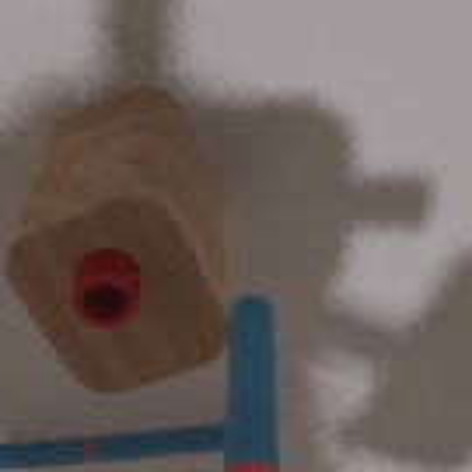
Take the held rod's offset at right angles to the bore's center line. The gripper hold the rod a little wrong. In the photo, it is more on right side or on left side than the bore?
Right side
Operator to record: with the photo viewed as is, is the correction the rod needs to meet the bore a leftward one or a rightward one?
Leftward
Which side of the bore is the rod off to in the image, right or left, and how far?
Right, 24.4 mm
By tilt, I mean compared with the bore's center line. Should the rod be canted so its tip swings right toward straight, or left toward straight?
Left
